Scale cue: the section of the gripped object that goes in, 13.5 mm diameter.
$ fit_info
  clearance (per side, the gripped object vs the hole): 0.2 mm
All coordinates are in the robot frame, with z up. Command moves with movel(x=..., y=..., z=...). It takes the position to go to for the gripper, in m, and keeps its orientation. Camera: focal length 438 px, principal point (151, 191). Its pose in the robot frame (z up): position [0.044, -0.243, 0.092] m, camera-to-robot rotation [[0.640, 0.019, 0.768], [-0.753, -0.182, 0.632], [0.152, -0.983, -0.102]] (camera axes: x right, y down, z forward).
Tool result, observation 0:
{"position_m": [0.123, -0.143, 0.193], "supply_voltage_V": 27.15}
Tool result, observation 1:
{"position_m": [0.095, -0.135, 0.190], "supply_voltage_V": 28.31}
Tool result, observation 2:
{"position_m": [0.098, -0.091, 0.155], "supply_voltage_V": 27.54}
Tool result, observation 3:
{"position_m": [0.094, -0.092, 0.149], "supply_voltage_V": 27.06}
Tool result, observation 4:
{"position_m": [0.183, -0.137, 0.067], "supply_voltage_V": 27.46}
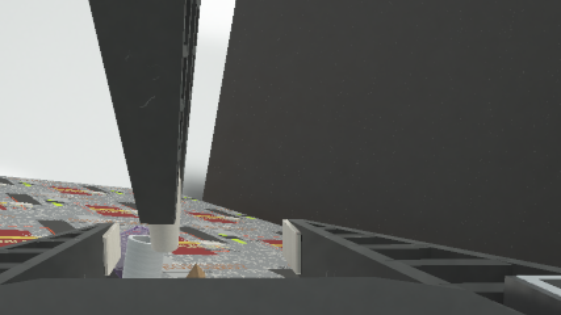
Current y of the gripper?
-0.137
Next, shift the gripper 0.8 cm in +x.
movel(x=0.191, y=-0.137, z=0.067)
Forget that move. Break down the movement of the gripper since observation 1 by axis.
[0.088, -0.002, -0.123]
